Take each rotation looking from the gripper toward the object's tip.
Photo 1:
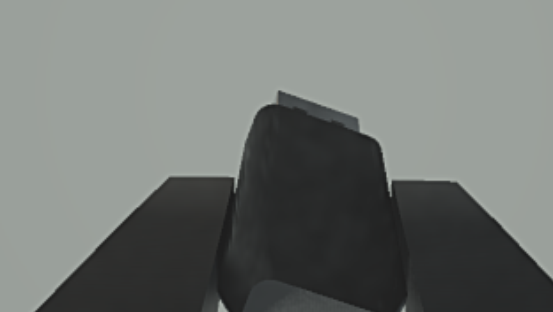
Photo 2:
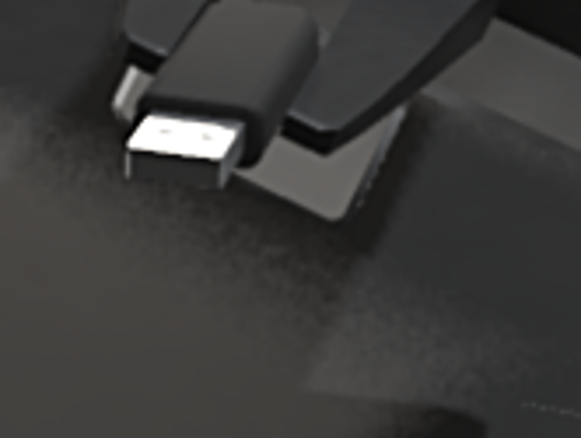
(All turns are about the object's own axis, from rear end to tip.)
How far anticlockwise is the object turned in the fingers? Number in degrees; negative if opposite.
-19.2
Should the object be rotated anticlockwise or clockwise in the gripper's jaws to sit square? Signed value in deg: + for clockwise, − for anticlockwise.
-19.2
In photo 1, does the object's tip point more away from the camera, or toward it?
Away
